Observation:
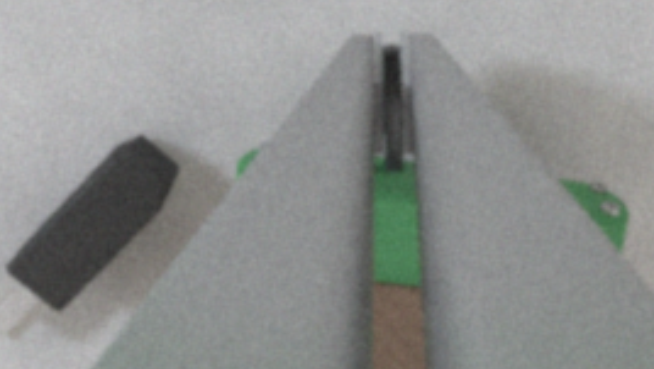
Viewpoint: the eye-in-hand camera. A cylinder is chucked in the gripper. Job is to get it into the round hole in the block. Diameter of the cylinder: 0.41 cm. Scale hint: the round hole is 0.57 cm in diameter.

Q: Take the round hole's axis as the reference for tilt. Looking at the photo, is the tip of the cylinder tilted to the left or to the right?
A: To the right.
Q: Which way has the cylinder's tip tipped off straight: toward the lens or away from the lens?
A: Away from the lens, by 9°.
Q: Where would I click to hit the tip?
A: [394, 167]
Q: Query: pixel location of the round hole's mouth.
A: [379, 168]
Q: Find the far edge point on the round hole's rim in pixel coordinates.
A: [380, 163]
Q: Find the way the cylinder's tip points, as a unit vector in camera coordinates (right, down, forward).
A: [0.03, 0.92, 0.40]
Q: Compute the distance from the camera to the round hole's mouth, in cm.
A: 20.7 cm
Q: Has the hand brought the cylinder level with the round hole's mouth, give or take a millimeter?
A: yes
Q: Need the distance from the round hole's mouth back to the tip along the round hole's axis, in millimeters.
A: 1 mm
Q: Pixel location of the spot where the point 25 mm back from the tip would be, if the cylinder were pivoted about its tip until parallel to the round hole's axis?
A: [410, 53]
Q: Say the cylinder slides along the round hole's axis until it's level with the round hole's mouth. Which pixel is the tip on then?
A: [393, 170]
